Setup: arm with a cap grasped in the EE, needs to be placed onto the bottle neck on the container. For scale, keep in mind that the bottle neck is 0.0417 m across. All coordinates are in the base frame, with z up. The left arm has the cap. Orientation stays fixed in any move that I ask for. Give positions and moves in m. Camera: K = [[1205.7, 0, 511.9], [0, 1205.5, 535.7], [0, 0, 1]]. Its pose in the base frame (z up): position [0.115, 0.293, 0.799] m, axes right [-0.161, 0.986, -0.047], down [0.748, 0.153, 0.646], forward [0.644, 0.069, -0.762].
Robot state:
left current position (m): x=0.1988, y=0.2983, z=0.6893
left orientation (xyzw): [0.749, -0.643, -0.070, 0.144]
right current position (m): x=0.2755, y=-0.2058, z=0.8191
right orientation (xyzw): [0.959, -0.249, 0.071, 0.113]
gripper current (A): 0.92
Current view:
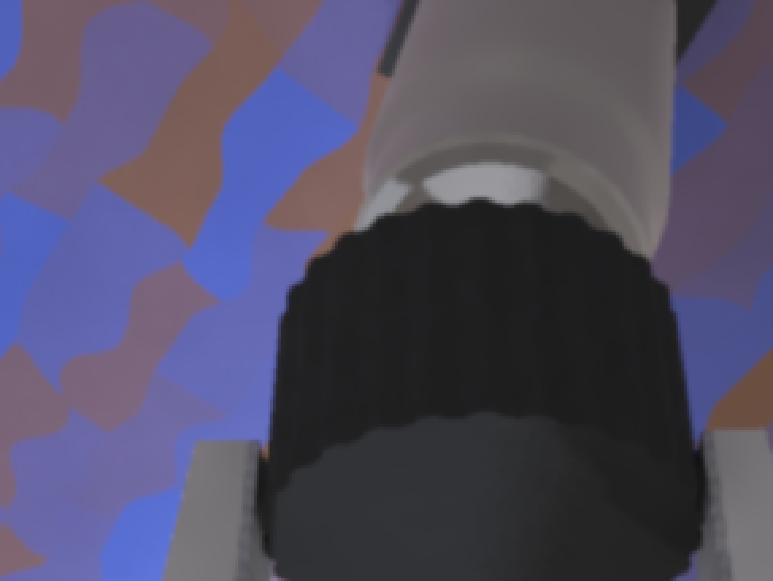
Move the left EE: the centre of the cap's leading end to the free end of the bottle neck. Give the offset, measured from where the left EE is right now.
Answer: x=0.0018, y=0.0016, z=-0.0226
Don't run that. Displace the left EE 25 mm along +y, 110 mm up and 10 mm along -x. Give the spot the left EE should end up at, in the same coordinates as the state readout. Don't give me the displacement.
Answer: x=0.1888, y=0.3233, z=0.7993
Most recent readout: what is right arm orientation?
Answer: [0.959, -0.249, 0.071, 0.113]
